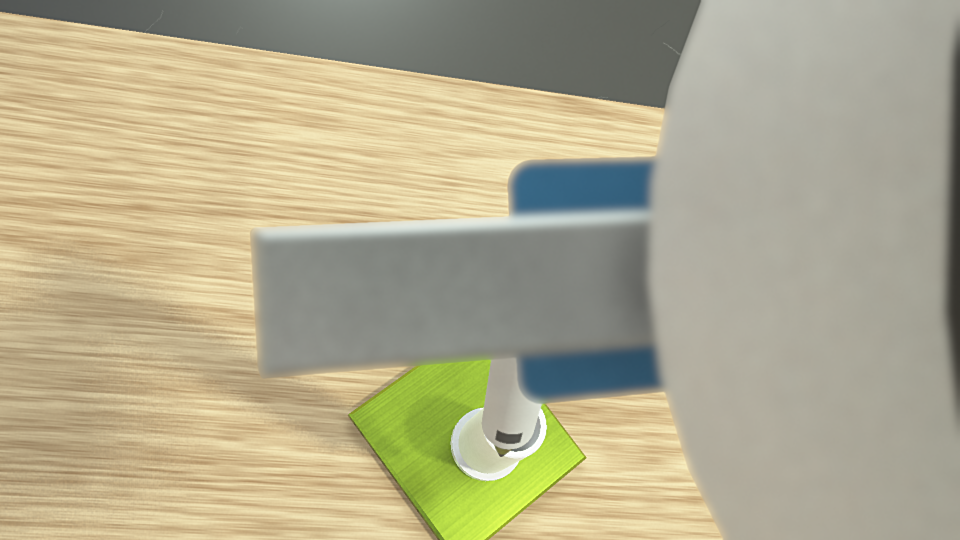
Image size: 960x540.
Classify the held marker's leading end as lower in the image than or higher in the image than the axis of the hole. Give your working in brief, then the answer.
Leading end at x=501, y=454, hole at x=515, y=424
Gap along the axis ≈ 8.4 mm
Pushed straight in, it lands at x=493, y=459
Its miss has a component of 35.4 px down in the image
Scale that way ≈ 3.56 px/mm
Offset = 35.4 / 3.56 = 9.9 mm
Final answer: lower
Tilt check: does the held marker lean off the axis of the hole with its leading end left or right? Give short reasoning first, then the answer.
Leading end at x=501, y=454
30 mm back along its center line: x=510, y=413
If it were straight, that would be at x=532, y=435
The difference has a component of 20.3 px left
At about 3.98 px/mm, that's 20.3 / 3.98 = 5.1 mm
Its rear end leans asin(5.1 / 30) = 10° that way, so its leading end points right
Final answer: right
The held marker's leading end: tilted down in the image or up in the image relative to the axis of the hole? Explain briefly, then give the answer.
Leading end at x=501, y=454
30 mm back along its center line: x=510, y=413
If it were straight, that would be at x=532, y=435
The difference has a component of 22.7 px up in the image
At about 4.1 px/mm, that's 22.7 / 4.1 = 5.5 mm
Its rear end leans asin(5.5 / 30) = 11° that way, so its leading end points down in the image
Final answer: down
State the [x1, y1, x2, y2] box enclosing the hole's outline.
[488, 398, 540, 451]
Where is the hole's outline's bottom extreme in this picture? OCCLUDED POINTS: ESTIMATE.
x=515, y=451
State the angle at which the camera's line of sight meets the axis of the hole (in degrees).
18°
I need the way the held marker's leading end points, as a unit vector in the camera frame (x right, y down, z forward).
[-0.06, 0.50, 0.86]
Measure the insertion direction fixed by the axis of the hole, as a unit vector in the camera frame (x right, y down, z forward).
[-0.23, 0.33, 0.92]
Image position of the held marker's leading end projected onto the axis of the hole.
x=522, y=419
